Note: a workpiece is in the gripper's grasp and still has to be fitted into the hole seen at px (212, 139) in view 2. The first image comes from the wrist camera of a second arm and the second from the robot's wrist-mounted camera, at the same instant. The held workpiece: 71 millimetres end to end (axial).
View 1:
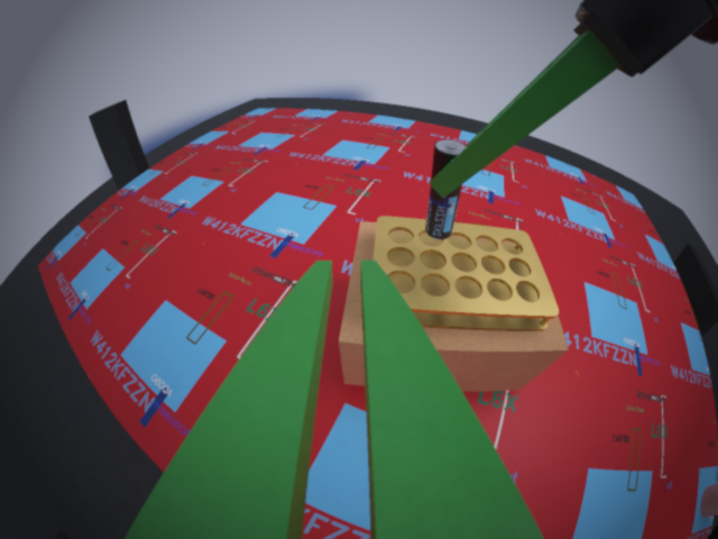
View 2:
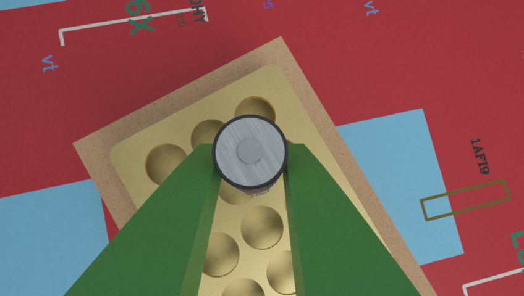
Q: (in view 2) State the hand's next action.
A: Swing the workpiece's upper end 5.8° right, pivoting on its leading end. Move the workpiece 20.5 mm left and 18.9 mm up in the image. Then slide it straight in.
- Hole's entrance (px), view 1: (400, 256)
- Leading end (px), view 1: (438, 230)
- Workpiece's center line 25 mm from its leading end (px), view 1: (443, 204)
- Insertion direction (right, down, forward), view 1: [0.02, 0.69, 0.72]
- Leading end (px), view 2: (254, 173)
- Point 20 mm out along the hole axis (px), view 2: (210, 132)
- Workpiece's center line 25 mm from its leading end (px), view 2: (253, 167)
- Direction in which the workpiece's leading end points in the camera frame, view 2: [0.00, 0.15, 0.99]
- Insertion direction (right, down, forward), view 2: [-0.10, 0.14, 0.98]
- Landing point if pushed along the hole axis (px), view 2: (251, 176)
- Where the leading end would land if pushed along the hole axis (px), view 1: (433, 252)

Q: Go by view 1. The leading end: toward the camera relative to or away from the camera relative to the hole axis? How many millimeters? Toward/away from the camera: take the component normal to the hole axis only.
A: Away, 12.6 mm

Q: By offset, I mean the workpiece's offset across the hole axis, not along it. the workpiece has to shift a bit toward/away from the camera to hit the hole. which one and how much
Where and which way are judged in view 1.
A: toward, 12.6 mm
